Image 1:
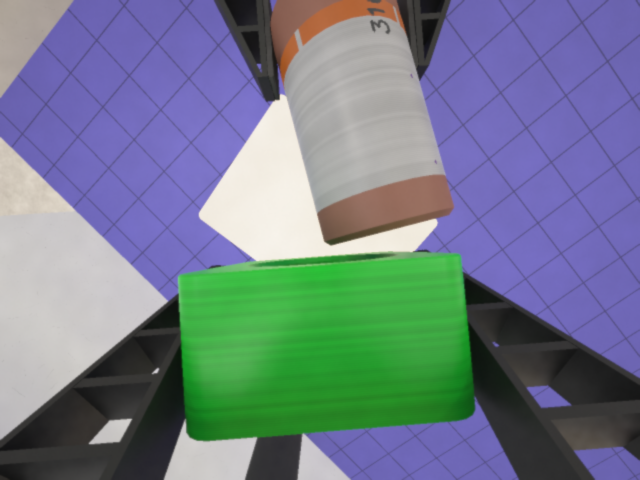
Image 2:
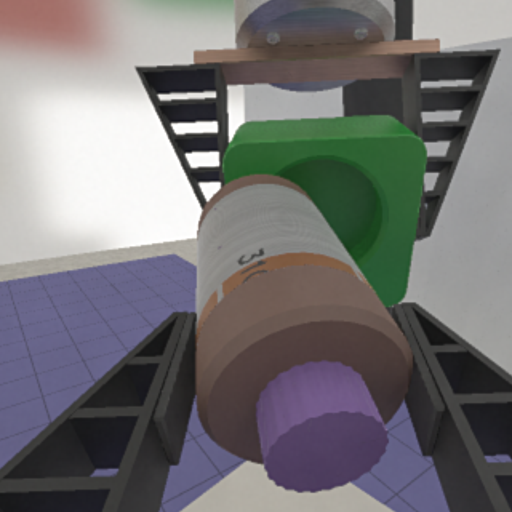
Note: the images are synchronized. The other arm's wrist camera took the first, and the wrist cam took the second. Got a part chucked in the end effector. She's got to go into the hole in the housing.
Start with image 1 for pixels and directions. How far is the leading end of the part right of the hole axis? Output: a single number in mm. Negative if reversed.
24

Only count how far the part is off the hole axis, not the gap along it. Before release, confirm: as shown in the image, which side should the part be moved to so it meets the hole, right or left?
Left

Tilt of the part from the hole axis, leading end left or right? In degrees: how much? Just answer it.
10° right

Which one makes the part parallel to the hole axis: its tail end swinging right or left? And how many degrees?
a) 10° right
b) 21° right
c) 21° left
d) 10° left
a

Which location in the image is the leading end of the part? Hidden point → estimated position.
(386, 231)

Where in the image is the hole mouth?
(322, 259)

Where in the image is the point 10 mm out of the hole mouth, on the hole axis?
(320, 231)

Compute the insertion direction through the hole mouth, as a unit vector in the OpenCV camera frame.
[0.07, 1.00, -0.04]

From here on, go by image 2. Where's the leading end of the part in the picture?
(259, 233)

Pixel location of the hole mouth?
(320, 224)

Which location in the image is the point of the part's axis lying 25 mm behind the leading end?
(269, 266)

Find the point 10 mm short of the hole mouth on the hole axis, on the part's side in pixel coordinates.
(323, 235)

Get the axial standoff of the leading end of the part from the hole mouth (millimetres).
8

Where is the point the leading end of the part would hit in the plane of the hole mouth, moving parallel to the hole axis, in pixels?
(260, 224)

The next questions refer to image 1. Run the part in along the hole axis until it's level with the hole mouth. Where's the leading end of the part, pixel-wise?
(388, 254)
